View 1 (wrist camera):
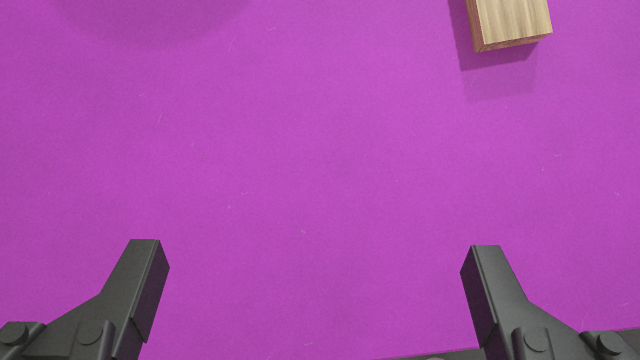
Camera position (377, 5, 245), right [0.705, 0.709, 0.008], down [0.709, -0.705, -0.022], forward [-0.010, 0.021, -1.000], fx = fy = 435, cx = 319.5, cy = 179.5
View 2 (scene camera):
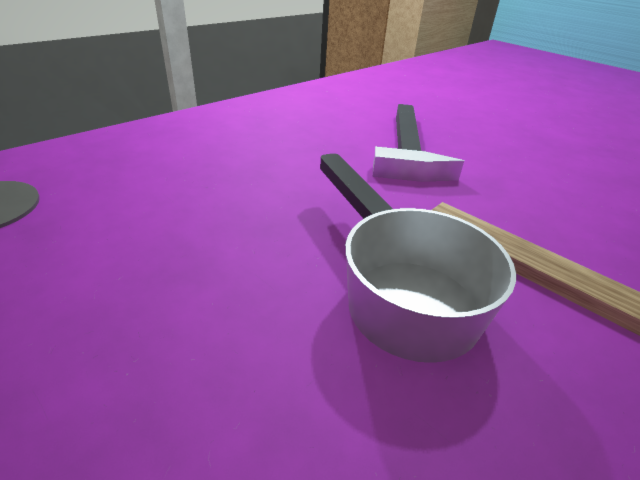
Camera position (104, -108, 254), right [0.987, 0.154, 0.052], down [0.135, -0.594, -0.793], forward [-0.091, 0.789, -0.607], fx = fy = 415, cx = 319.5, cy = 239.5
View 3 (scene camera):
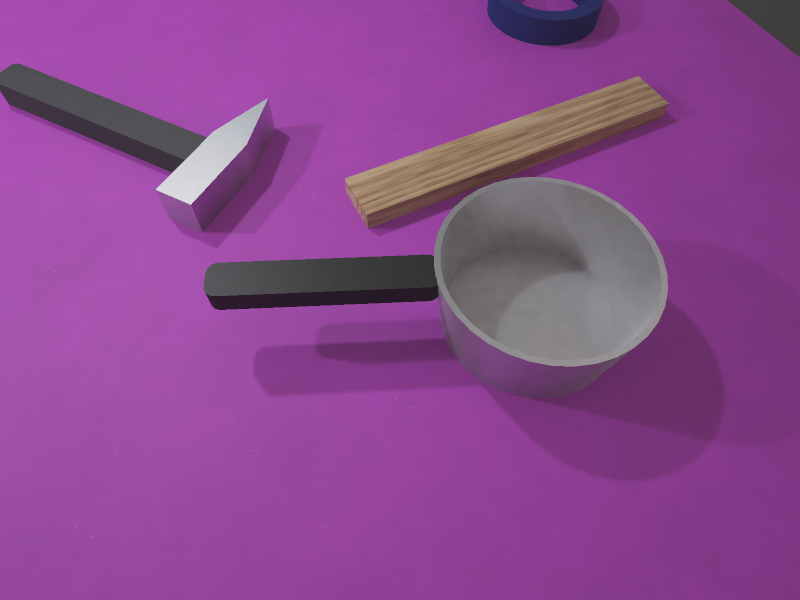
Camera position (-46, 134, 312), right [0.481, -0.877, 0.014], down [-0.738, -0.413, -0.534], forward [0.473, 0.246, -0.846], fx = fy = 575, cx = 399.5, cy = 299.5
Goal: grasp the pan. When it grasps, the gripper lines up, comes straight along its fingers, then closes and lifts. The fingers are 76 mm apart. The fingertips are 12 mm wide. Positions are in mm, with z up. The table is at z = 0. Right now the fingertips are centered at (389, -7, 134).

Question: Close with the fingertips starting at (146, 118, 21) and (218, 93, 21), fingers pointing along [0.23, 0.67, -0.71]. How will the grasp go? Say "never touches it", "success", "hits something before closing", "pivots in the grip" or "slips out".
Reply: hits something before closing
